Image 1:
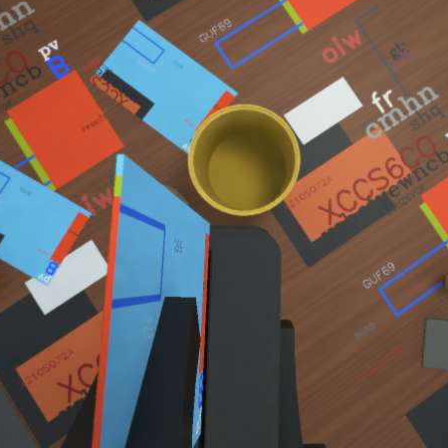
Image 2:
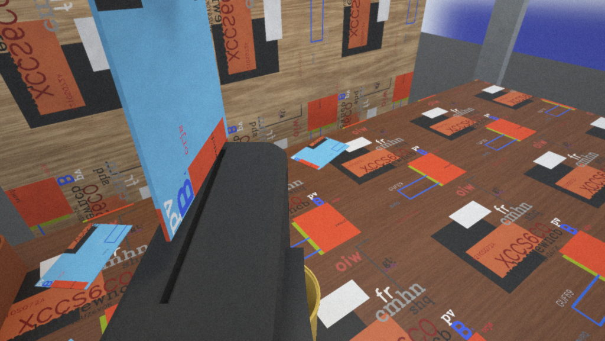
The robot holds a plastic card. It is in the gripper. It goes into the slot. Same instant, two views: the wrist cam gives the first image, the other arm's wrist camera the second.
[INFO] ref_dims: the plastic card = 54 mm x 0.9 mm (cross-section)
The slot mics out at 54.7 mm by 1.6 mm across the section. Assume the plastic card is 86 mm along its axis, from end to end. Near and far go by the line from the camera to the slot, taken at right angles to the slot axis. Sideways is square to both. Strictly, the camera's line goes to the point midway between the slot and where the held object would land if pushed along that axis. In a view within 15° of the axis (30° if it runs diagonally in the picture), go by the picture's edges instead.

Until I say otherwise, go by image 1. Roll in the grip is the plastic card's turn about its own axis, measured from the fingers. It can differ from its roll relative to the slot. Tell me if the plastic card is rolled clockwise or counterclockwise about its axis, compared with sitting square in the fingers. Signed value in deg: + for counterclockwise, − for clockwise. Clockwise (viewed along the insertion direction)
0
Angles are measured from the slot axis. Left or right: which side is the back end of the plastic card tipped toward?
Left
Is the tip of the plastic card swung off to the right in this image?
Yes.
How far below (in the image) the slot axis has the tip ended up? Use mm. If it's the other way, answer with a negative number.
-8.0
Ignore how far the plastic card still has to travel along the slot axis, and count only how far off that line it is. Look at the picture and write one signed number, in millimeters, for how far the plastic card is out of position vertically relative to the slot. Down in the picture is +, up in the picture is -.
-8.0 mm
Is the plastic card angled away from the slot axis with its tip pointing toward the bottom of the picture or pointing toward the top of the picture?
Down
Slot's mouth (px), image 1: [204, 351]
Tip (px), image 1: [203, 324]
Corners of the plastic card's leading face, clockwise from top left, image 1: [206, 228], [209, 228], [200, 427], [197, 427]
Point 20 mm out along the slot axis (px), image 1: [196, 372]
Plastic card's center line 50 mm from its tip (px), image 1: [165, 345]
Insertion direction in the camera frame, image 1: [-0.07, 0.11, 0.99]
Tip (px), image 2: [206, 174]
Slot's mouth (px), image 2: [201, 203]
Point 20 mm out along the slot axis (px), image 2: [184, 134]
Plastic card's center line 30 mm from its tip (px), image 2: [180, 58]
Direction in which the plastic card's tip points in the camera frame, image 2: [0.05, 0.88, 0.47]
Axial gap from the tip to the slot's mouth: 3.4 mm
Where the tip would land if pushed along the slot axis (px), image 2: [208, 184]
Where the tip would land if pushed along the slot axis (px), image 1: [204, 321]
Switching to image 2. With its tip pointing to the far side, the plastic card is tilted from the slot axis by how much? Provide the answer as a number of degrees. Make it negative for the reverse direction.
-7
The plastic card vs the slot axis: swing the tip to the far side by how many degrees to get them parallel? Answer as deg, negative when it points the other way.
+7
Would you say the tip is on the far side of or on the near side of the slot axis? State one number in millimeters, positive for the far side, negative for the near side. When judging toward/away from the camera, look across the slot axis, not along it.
+7.5
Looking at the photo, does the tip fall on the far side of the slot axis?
Yes
